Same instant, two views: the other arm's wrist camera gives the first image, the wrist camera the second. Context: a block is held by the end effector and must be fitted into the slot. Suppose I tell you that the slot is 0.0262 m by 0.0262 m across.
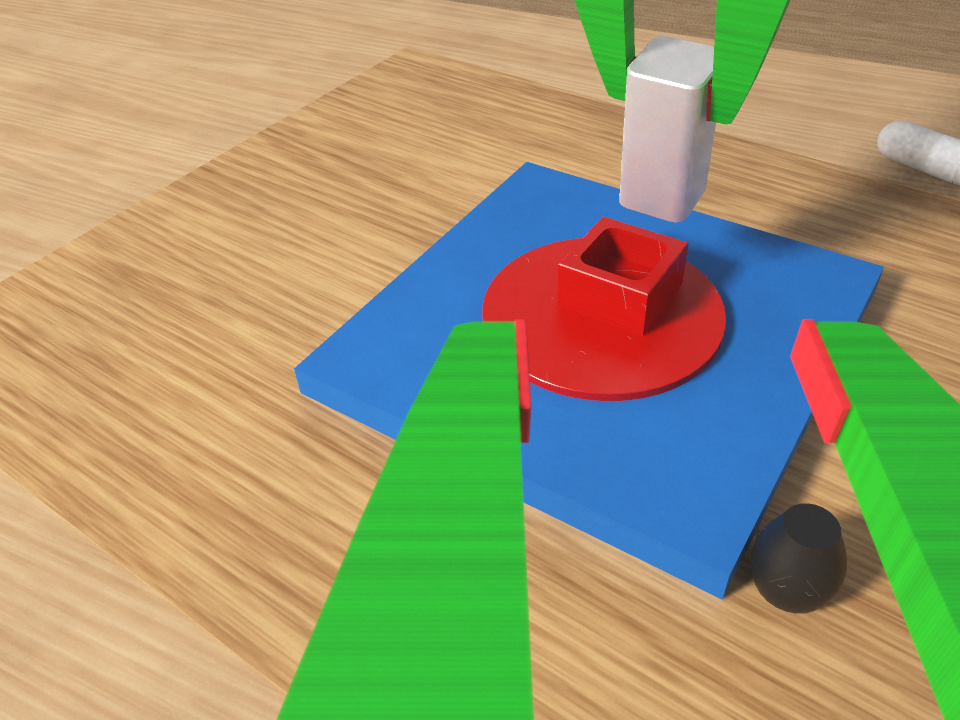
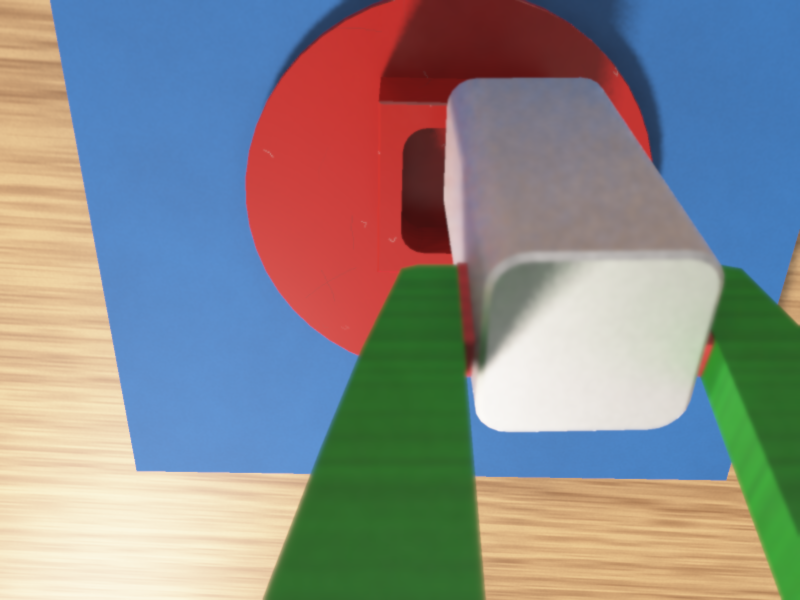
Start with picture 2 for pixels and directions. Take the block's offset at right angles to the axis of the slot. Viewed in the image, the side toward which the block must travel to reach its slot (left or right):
Left
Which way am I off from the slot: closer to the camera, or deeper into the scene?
Closer to the camera.
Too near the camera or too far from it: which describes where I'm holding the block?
Too near the camera.
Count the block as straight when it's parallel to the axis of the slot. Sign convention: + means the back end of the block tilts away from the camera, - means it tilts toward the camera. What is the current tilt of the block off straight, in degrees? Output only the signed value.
+6
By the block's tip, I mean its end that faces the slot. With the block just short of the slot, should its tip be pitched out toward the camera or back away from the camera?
Back away from the camera
